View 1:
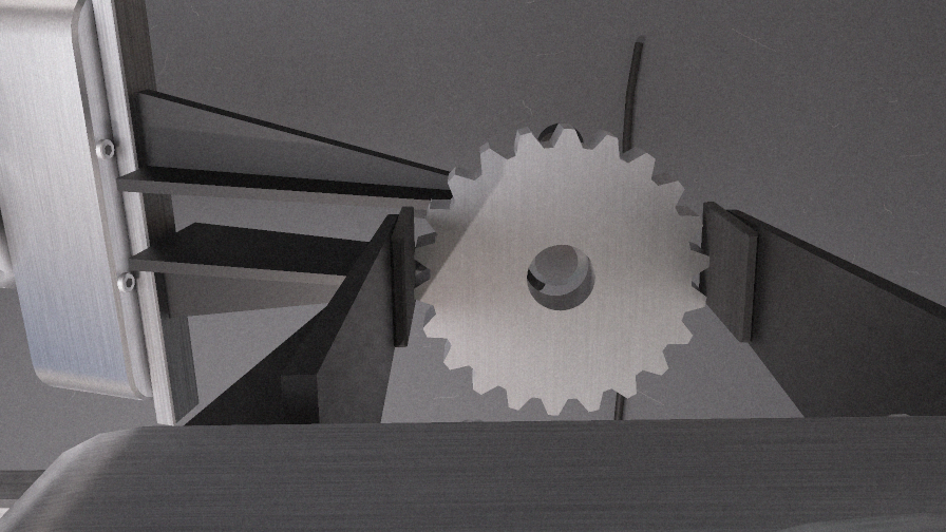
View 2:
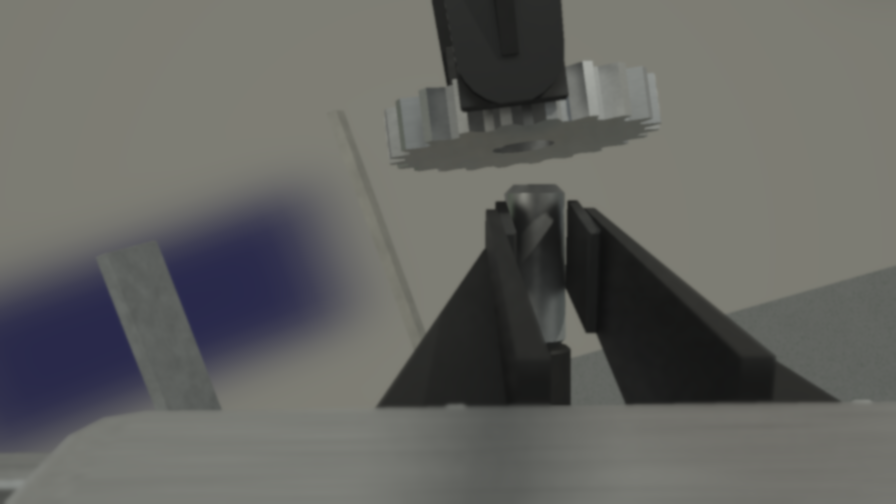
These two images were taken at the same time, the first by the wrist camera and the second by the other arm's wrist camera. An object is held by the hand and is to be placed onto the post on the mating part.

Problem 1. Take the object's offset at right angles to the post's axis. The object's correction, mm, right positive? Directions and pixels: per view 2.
2 mm
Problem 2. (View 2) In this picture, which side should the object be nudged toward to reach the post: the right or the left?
It should be nudged toward the right.
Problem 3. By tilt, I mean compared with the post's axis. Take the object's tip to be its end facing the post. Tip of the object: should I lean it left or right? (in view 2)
Left.
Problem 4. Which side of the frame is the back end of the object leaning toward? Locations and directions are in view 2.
Left
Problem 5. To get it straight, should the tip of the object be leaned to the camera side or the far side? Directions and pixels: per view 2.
Lean it 5° to the far side.
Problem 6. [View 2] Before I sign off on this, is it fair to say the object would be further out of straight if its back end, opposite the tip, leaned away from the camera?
Yes
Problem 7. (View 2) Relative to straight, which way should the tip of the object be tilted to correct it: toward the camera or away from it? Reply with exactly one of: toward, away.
away
